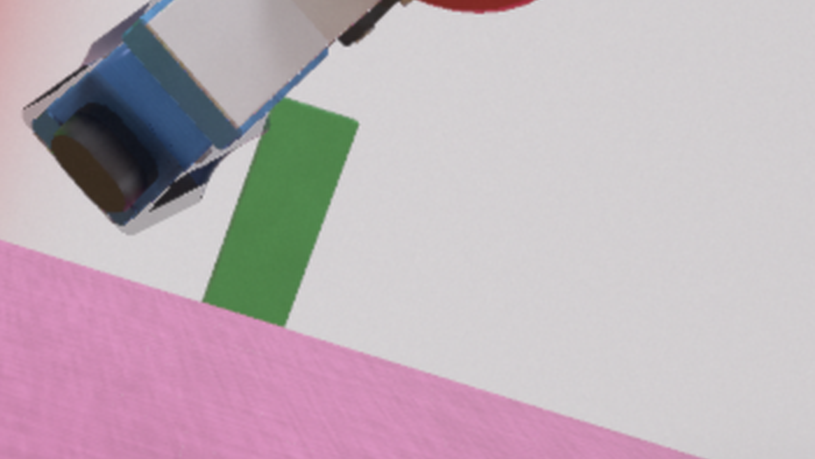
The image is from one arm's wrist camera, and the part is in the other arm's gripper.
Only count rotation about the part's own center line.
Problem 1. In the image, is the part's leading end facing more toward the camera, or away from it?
Toward
